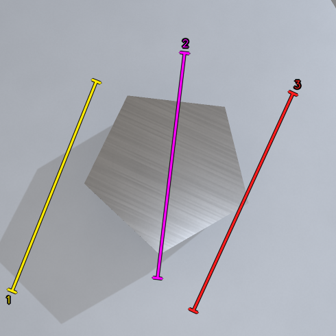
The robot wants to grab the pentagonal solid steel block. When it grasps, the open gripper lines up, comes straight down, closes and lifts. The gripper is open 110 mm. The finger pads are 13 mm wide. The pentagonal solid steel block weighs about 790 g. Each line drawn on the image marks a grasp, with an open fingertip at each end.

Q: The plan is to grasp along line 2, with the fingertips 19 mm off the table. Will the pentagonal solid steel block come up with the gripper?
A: Yes.
